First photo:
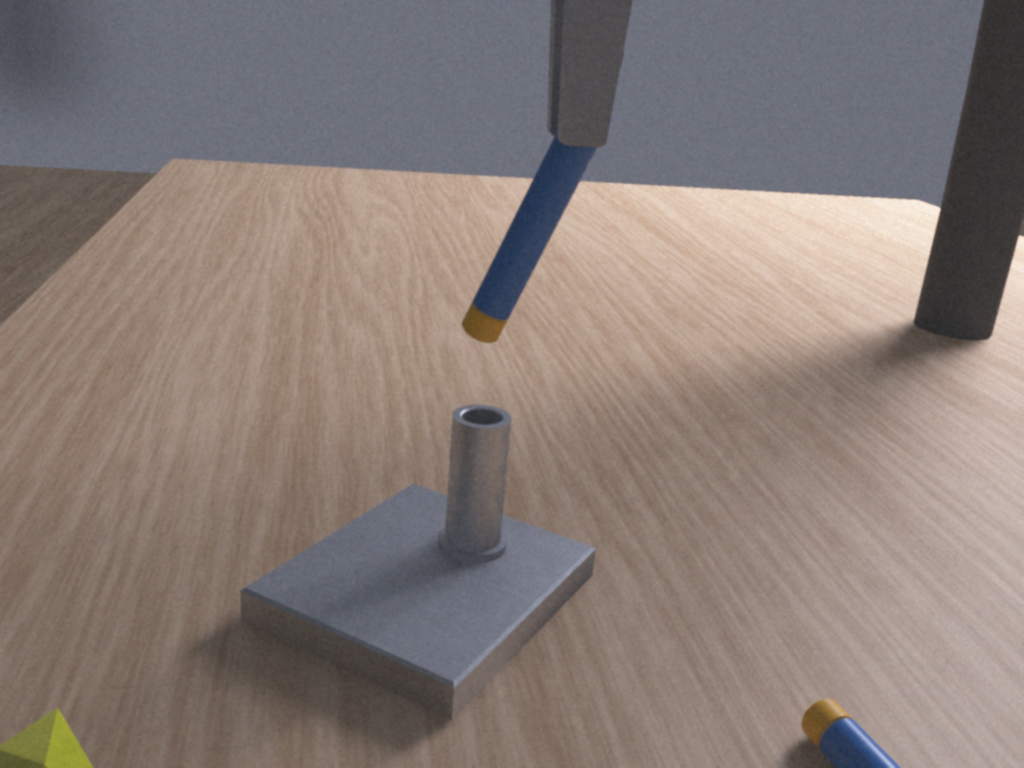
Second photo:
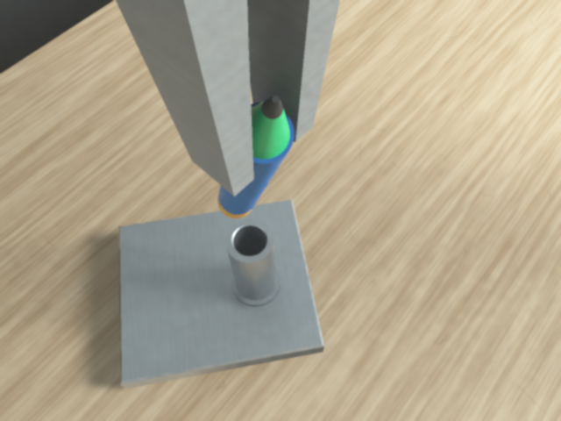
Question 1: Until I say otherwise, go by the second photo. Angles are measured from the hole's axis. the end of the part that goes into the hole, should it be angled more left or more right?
right
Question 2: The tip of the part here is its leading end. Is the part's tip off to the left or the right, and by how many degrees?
The left, 6°
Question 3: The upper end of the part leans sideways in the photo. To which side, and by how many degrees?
Right, 6°
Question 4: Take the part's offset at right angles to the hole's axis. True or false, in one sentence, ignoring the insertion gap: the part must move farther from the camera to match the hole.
False, it must not move farther from the camera.
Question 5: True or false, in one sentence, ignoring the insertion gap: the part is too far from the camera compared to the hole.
True, it is too far from the camera.
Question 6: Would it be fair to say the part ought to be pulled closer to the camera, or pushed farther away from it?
pulled
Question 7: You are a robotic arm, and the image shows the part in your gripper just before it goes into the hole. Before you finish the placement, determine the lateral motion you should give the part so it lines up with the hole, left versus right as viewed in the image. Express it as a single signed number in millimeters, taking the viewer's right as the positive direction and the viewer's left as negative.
+2 mm
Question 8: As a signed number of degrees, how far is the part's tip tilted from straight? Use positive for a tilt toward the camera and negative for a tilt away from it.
-21°
